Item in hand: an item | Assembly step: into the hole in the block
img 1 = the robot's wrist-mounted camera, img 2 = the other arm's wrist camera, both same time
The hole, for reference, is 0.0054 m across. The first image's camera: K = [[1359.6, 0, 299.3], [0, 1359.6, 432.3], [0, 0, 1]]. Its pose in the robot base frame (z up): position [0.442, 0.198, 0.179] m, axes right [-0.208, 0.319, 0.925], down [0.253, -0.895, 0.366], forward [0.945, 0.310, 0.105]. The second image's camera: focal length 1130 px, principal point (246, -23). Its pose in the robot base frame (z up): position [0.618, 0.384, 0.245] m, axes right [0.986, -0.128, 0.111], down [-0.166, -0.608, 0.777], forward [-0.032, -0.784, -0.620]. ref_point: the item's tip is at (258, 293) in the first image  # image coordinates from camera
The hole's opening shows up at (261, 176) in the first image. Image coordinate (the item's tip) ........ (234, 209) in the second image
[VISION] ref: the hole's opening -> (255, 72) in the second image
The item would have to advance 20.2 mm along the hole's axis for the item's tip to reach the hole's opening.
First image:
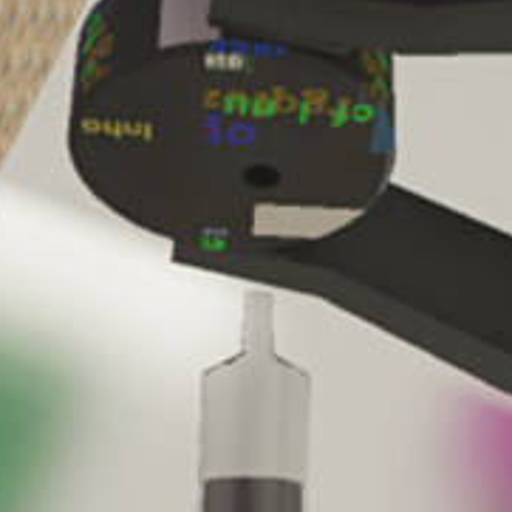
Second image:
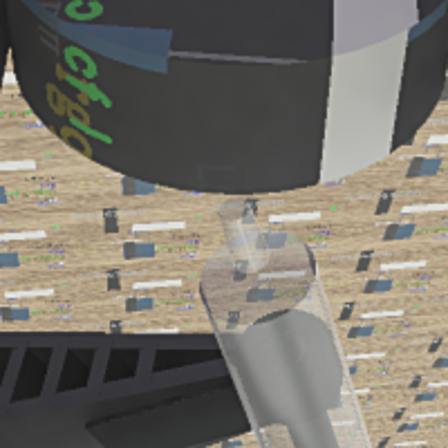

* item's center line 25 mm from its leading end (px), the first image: (253, 481)
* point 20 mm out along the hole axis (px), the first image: (258, 298)
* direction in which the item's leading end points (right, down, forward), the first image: [0.02, -0.98, 0.18]
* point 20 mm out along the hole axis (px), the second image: (247, 209)
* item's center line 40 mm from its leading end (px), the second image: (307, 421)
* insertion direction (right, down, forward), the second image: [0.04, -0.82, -0.58]
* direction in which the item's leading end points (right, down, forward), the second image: [-0.24, -0.81, -0.54]
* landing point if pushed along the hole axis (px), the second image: (240, 71)
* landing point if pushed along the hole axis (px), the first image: (262, 169)
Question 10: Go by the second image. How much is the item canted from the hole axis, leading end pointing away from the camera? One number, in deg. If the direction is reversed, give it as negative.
+1
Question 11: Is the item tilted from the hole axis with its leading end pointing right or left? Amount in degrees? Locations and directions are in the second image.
left, 16 deg
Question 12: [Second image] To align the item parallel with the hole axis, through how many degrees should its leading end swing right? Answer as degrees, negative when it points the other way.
+16
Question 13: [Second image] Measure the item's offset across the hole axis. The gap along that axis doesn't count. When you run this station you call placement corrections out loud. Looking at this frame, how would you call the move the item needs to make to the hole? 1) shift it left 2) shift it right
2
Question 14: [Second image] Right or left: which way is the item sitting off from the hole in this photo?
left
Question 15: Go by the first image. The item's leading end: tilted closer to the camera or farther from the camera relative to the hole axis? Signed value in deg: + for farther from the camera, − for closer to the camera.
-16
